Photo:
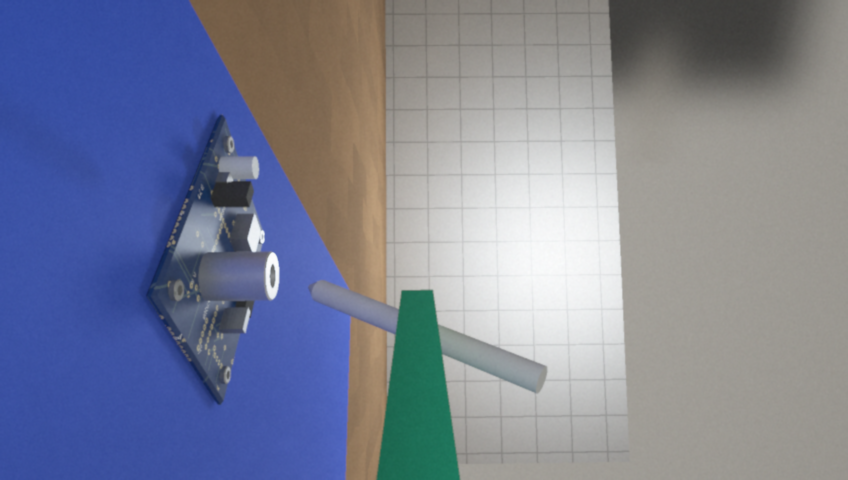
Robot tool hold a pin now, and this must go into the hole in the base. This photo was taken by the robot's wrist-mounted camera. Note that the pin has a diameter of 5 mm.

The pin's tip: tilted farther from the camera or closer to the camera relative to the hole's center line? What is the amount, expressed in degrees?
30° farther
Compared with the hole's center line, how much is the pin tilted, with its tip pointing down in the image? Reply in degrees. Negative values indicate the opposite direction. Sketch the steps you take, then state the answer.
Tip at (309, 286)
50 mm back along its center line: (519, 370)
If it were straight, that would be at (536, 284)
The difference has a component of 75.1 px down in the image
At about 5.11 px/mm, that's 75.1 / 5.11 = 14.7 mm
Its tail end leans asin(14.7 / 50) = 17° that way, so its tip points up in the image
Final answer: -17
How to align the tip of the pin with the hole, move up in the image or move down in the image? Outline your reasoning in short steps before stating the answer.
Tip at (309, 286), hole at (272, 275)
Gap along the axis ≈ 10.9 mm
Pushed straight in, it lands at (259, 287)
Its miss has a component of 11.2 px down in the image
Scale that way ≈ 4.37 px/mm
Offset = 11.2 / 4.37 = 2.6 mm
Final answer: Up
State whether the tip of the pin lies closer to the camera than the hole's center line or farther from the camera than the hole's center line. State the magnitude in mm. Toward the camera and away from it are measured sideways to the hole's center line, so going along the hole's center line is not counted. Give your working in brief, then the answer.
Tip at (309, 286), hole at (272, 275)
Gap along the axis ≈ 10.9 mm
Pushed straight in, it lands at (259, 287)
Its miss has a component of 12.9 px closer to the camera
Scale that way ≈ 1.23 px/mm
Offset = 12.9 / 1.23 = 10.5 mm
Final answer: 10.5 mm closer
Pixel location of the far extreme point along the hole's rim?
(276, 275)
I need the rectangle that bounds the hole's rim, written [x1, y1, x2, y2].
[269, 263, 276, 288]
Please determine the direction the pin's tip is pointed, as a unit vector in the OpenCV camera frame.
[-0.83, -0.25, 0.49]
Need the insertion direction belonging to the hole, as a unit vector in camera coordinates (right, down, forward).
[-1.00, 0.01, -0.01]
